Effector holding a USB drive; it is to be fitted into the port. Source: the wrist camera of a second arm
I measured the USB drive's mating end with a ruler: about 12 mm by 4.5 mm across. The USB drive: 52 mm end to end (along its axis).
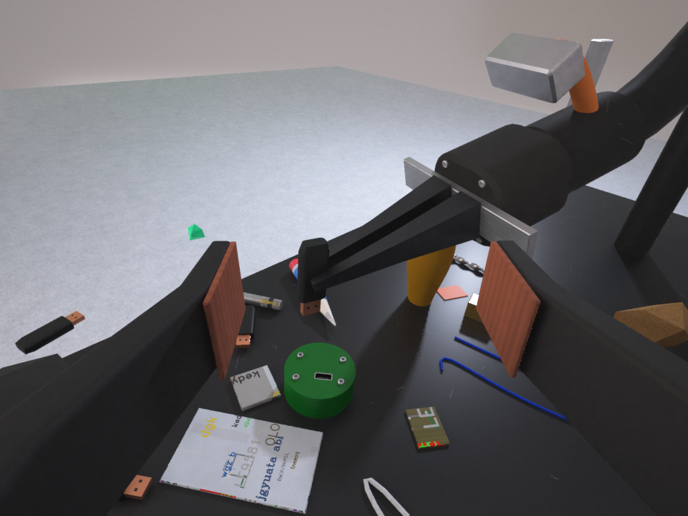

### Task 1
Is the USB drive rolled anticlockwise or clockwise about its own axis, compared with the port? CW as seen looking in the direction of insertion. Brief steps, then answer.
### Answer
Across its leading end, its midline runs from (301, 314) to (318, 309)
Matched to the port, that would run from (300, 310) to (319, 312)
So it's rolled about 32° anticlockwise
Final answer: Anticlockwise

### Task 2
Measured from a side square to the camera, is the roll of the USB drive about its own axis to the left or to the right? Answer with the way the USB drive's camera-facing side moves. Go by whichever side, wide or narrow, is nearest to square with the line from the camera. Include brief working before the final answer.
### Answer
Across its leading end, its midline runs from (301, 314) to (318, 309)
Square to the camera, that would run from (300, 311) to (319, 312)
So it's rolled about 26° to the right
Final answer: Right

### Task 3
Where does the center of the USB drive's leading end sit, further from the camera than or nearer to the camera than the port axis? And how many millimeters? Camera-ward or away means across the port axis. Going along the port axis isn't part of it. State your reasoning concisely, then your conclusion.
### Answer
Leading end at (310, 311), port at (323, 376)
Gap along the axis ≈ 79.1 mm
Pushed straight in, it lands at (307, 392)
Its miss has a component of 16.5 px nearer to the camera
Scale that way ≈ 1.07 px/mm
Offset = 16.5 / 1.07 = 15.4 mm
Final answer: Nearer, 15.4 mm
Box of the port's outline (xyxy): [315, 373, 331, 379]
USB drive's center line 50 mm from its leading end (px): (314, 245)
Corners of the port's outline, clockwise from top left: (315, 373), (331, 374), (331, 379), (315, 378)
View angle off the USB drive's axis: 49°
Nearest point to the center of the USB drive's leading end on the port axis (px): (329, 297)
